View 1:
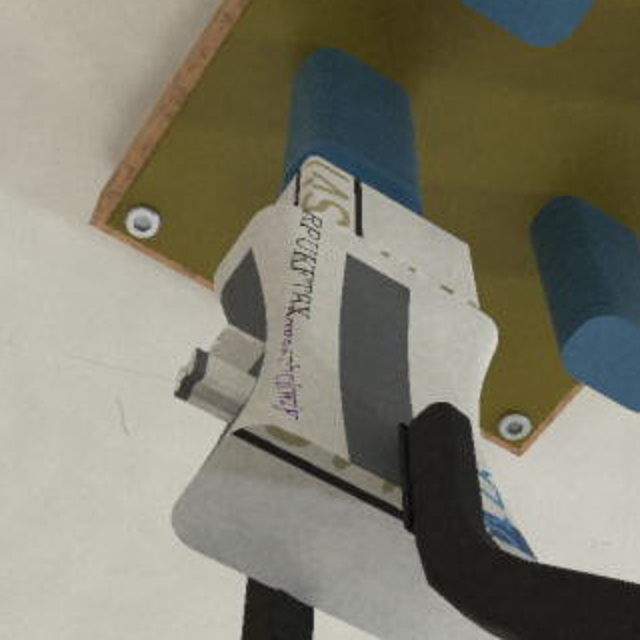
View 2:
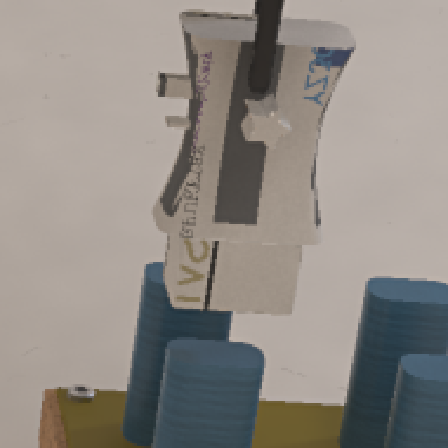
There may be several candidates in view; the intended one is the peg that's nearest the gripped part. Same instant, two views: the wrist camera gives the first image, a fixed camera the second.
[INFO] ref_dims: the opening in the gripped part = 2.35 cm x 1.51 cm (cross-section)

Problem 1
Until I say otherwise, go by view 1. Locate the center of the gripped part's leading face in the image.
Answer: [357, 249]

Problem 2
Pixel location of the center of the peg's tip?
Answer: [352, 205]

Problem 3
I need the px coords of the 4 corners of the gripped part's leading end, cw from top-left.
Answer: [311, 151], [472, 246], [399, 339], [241, 251]

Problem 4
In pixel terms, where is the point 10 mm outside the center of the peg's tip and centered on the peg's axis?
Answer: [352, 237]

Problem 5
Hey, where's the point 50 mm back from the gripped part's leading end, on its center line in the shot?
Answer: [360, 477]

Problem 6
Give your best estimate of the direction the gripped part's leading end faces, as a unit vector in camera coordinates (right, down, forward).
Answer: [-0.02, -0.46, 0.89]

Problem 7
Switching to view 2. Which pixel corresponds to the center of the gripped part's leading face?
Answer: [226, 294]

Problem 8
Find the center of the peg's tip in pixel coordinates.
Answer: [216, 352]

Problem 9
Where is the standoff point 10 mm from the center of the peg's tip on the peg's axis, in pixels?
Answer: [222, 312]

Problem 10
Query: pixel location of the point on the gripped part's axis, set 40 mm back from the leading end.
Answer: [253, 124]

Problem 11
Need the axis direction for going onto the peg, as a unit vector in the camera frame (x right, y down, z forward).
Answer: [-0.12, 0.88, 0.46]

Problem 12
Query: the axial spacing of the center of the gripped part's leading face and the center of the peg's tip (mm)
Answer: 14.0 mm

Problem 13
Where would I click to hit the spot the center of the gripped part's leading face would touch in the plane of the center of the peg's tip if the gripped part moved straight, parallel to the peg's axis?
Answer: [217, 351]

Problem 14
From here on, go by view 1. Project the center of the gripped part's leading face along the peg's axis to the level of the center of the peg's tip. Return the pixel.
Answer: [356, 203]

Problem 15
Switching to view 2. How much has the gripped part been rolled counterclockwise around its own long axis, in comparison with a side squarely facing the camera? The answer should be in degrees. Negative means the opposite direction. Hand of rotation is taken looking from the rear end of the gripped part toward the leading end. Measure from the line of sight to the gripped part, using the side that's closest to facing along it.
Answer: +11.9

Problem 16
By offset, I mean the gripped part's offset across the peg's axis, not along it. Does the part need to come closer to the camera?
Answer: Yes.

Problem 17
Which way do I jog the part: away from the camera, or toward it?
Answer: toward

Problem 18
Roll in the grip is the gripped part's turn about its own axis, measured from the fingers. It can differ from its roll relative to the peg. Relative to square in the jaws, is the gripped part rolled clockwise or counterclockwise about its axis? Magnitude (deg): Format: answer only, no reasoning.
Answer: Counterclockwise, 9.2°

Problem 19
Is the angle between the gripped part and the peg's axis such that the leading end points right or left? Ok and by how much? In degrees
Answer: Right, 0.1°

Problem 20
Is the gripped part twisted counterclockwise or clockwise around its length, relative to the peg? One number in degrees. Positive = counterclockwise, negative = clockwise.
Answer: 0.0
